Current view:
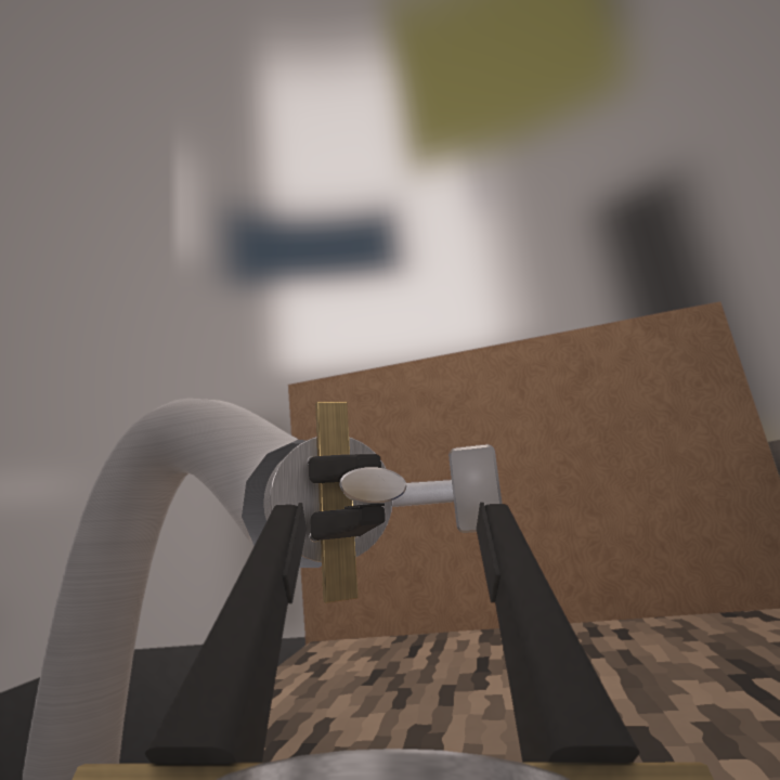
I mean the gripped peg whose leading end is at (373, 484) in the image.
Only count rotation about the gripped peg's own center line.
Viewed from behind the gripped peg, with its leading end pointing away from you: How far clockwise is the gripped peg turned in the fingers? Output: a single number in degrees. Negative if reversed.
-6.9
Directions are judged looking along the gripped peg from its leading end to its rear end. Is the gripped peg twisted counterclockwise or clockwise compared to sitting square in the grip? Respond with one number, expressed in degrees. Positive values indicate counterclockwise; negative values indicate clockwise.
-6.9
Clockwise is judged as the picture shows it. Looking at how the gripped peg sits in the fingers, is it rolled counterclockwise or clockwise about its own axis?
Clockwise
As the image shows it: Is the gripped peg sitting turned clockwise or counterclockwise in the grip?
Clockwise
